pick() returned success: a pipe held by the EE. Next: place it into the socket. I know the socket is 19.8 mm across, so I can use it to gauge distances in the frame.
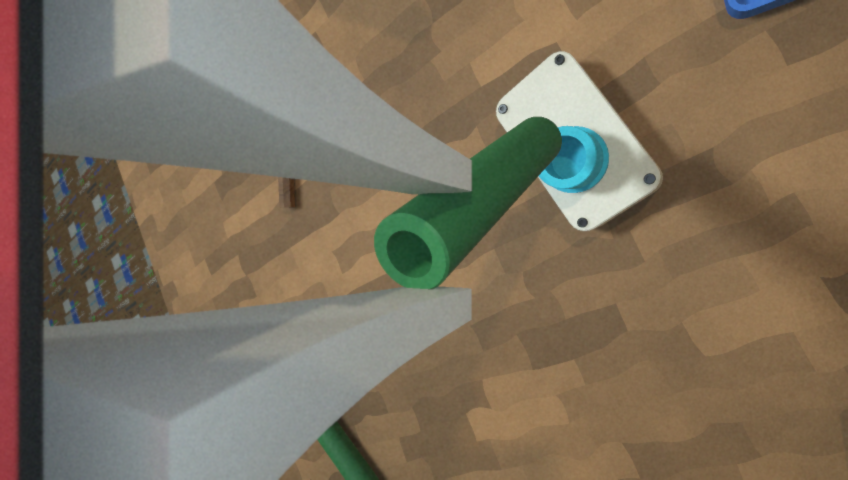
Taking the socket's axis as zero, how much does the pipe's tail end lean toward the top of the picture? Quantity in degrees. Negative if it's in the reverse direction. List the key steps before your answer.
Tip at (537, 141)
50 mm back along its center line: (491, 181)
If it were straight, that would be at (487, 125)
The difference has a component of 55.6 px toward the bottom of the picture
At about 3.37 px/mm, that's 55.6 / 3.37 = 16.5 mm
Its tail end leans asin(16.5 / 50) = 19° that way, so its tip points toward the top of the picture
Answer: -19

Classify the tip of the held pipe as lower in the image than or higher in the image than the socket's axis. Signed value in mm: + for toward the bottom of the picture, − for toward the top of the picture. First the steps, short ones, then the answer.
Tip at (537, 141), socket at (563, 157)
Gap along the axis ≈ 35.8 mm
Pushed straight in, it lands at (560, 148)
Its miss has a component of 9.1 px toward the top of the picture
Scale that way ≈ 2.22 px/mm
Offset = 9.1 / 2.22 = 4.1 mm
Answer: -4.1

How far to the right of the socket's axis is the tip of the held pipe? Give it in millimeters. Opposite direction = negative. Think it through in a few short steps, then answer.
Tip at (537, 141), socket at (563, 157)
Gap along the axis ≈ 35.8 mm
Pushed straight in, it lands at (560, 148)
Its miss has a component of 4.0 px left
Scale that way ≈ 2.22 px/mm
Offset = 4.0 / 2.22 = 1.8 mm
Answer: -1.8

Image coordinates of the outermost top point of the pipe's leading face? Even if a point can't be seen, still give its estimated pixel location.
(535, 116)

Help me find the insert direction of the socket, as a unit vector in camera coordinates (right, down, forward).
[0.51, -0.09, 0.86]

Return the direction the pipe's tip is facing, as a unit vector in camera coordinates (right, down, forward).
[0.47, -0.41, 0.78]

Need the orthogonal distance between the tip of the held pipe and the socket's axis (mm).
4.5
